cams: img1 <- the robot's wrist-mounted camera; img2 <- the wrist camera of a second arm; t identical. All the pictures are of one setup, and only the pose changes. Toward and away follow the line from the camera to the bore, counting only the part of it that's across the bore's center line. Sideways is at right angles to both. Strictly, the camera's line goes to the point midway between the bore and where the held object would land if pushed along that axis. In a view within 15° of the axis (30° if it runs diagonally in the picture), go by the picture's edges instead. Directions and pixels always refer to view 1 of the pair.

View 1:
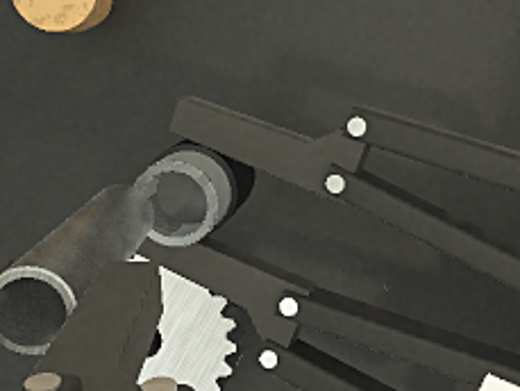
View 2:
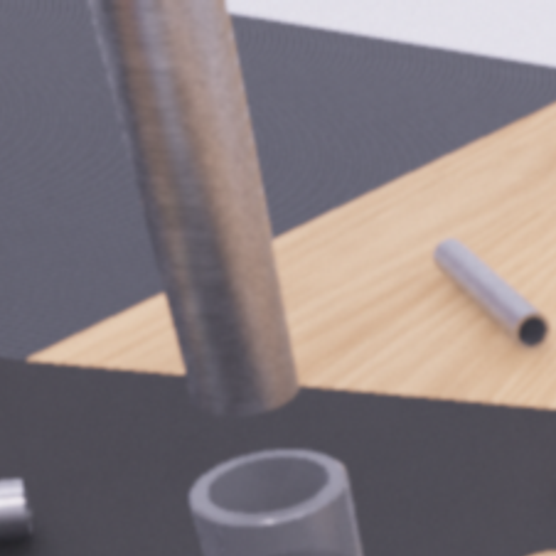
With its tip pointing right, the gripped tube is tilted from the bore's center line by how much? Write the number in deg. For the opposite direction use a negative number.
-6

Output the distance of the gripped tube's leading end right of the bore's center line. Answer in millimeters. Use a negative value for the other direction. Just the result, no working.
-9.3

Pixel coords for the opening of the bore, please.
(173, 204)

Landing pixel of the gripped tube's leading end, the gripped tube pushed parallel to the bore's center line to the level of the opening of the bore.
(134, 206)

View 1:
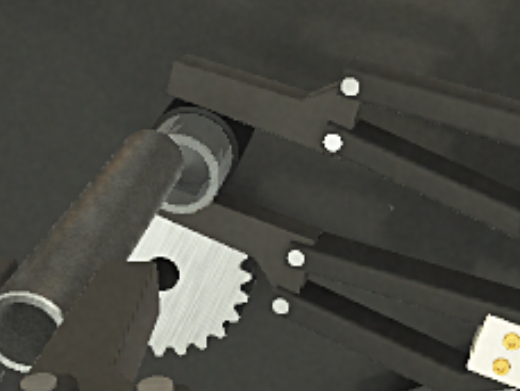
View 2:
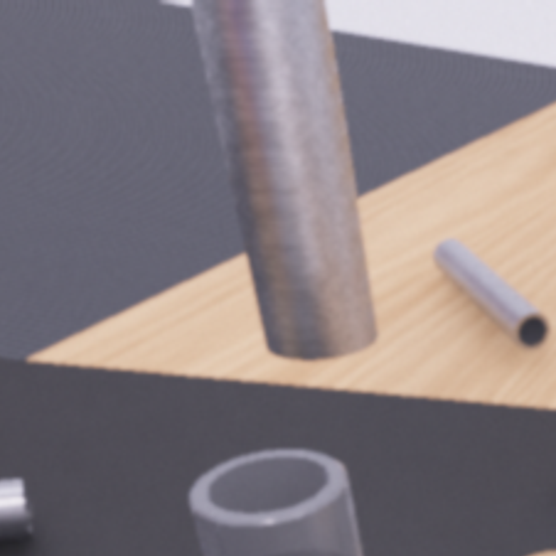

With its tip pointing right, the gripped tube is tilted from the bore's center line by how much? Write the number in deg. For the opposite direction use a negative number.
0

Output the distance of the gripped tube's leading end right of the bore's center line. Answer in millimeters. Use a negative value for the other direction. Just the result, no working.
-0.7

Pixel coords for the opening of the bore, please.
(177, 175)

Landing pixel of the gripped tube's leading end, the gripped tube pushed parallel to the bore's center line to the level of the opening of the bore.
(170, 133)

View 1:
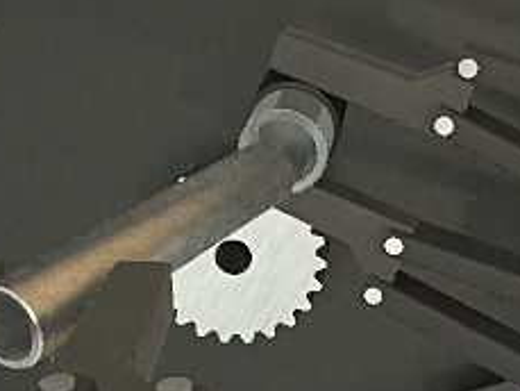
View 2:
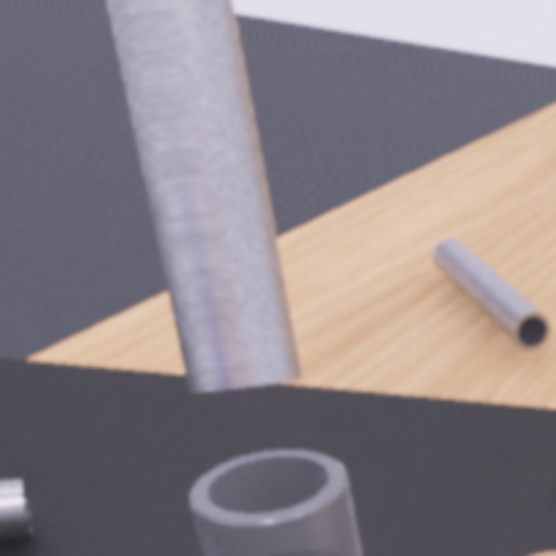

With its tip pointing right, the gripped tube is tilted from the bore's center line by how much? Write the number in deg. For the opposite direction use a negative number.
20

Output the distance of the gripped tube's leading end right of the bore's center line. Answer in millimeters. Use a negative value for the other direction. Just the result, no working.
-1.8

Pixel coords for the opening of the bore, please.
(282, 152)

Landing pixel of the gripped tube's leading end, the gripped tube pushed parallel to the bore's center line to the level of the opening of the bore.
(274, 152)

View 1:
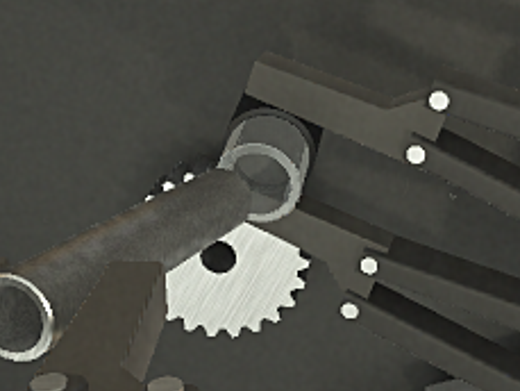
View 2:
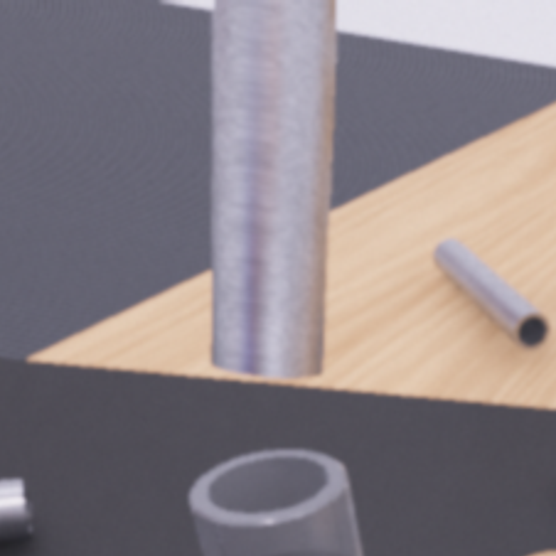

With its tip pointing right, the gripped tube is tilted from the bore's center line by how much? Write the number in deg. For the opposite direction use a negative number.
16

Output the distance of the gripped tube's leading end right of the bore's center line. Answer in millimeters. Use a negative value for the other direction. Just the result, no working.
-6.4

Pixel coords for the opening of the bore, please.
(257, 184)

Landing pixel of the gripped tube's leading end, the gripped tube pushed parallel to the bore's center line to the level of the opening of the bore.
(232, 172)

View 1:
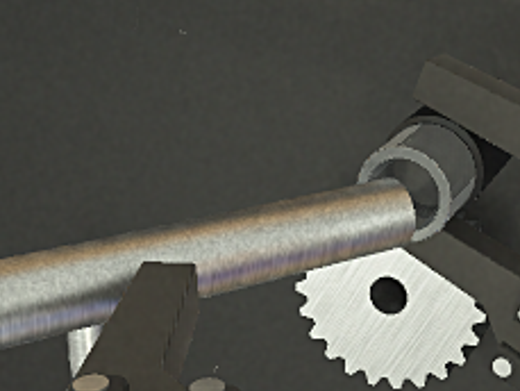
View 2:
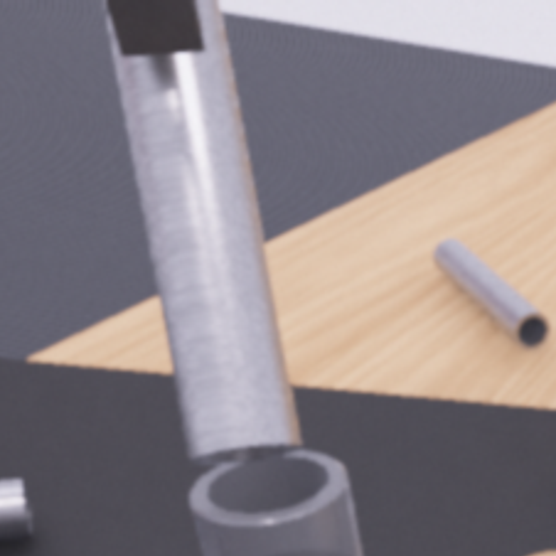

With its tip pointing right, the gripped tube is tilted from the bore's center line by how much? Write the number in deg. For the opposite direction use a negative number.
34

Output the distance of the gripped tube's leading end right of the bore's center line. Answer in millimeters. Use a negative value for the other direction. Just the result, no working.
0.0

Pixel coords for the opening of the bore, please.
(402, 195)

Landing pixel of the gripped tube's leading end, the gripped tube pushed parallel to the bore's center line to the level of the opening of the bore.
(402, 204)

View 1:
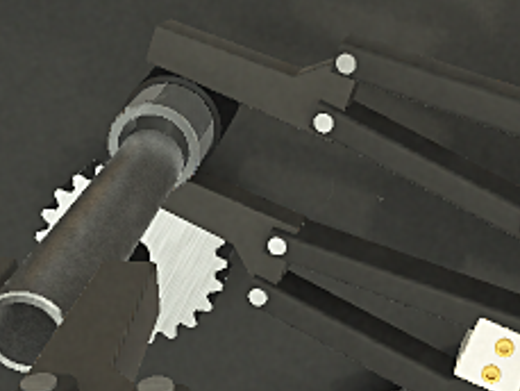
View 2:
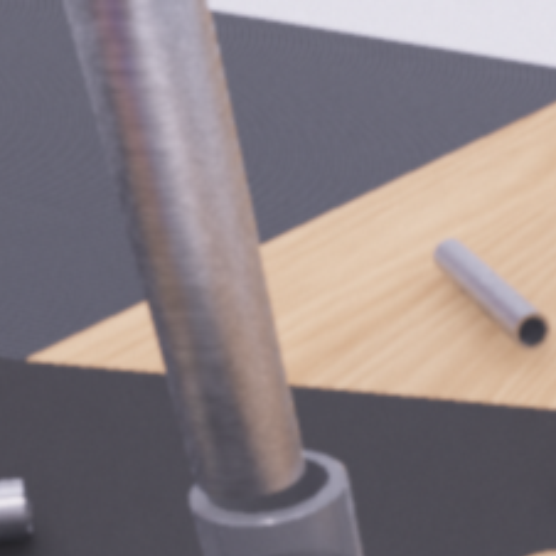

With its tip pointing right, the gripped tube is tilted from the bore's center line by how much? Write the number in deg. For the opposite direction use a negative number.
0

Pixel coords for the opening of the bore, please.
(153, 149)

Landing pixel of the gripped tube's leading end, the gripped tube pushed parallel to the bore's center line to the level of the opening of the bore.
(153, 157)
